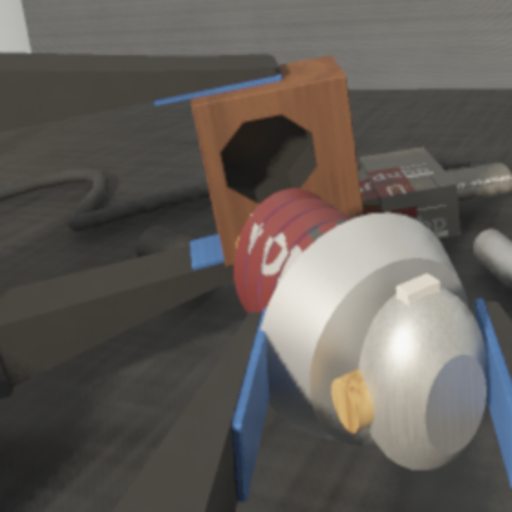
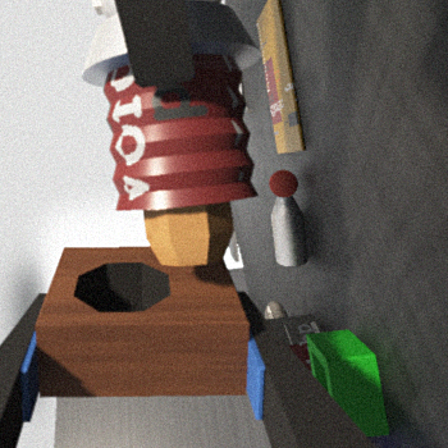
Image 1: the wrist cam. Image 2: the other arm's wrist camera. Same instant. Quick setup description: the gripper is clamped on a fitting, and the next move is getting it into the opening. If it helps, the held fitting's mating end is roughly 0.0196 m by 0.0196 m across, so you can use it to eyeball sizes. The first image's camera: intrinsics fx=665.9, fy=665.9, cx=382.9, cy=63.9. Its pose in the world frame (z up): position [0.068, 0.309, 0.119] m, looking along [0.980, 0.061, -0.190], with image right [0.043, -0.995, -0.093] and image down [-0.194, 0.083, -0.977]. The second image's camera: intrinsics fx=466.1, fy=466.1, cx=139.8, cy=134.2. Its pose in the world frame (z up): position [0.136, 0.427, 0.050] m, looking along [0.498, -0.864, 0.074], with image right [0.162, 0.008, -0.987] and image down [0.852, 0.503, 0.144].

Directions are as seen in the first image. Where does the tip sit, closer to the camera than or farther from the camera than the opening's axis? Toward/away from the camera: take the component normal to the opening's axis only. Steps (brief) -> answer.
The first image: tip at [267, 239], opening at [269, 159]
The second image: tip at [192, 259], opening at [122, 284]
Let g be the gap along the axis, d the offset away from the first image's camera, and s the offset to the right in the first image
s ≈ -5.3 mm
In the first image it looks 17.8 mm out along the axis: 0.45 g + 0.89 d + 0.03 s = 17.8
In the second image it looks 5.0 mm out along the axis: 0.87 g + 0.01 d + 0.5 s = 5.0
Solving: g = 8.6 mm, d = 15.8 mm
So: Farther
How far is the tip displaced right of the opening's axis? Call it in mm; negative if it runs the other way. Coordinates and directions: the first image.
-5.3
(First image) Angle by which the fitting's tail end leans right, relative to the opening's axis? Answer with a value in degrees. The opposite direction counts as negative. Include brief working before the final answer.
Tip at [267, 239]
50 mm back along its center line: [381, 338]
If it were straight, that would be at [304, 395]
The difference has a component of 89.8 px right
At about 5.84 px/mm, that's 89.8 / 5.84 = 15.4 mm
Its tail end leans asin(15.4 / 50) = 18° that way, so its tip points left
So: 18
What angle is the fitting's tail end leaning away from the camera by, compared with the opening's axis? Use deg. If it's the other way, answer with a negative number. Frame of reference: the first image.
-5
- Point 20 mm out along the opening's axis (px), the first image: [281, 199]
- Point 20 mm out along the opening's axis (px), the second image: [121, 206]
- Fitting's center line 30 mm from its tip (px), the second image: [177, 129]
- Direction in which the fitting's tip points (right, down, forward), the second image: [0.11, 0.99, -0.10]
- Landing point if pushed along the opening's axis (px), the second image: [192, 293]
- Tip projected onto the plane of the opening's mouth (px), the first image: [262, 220]
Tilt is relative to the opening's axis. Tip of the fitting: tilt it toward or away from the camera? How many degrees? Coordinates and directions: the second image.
Away, 17°
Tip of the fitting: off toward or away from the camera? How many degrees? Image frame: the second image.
Toward, 17°
